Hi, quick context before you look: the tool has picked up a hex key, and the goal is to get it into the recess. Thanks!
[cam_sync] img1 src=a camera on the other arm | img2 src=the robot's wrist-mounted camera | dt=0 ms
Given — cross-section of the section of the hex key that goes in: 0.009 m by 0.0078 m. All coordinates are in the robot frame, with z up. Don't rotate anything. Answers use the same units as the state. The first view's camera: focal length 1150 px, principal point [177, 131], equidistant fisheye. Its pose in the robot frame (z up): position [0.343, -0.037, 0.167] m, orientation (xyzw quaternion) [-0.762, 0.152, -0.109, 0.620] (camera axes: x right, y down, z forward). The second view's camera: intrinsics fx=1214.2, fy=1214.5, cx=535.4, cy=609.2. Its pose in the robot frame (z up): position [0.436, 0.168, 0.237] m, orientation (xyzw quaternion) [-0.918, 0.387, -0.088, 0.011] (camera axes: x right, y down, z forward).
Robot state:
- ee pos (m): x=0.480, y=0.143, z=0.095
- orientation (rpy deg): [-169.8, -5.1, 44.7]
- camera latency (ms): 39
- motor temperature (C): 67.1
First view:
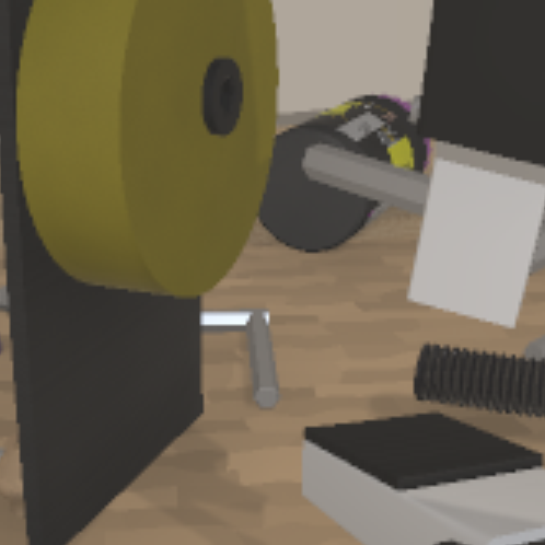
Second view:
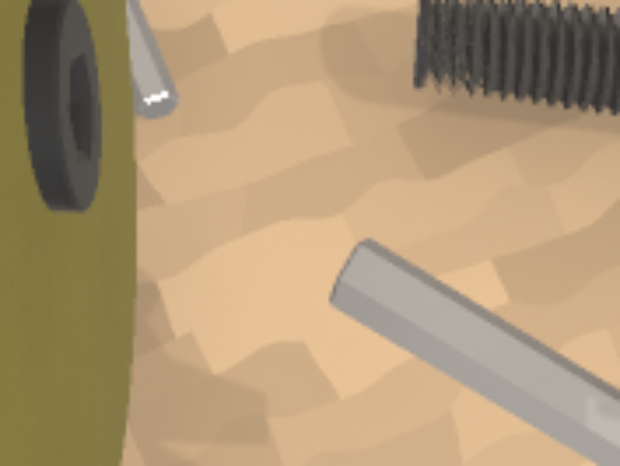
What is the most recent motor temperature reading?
67.1 C
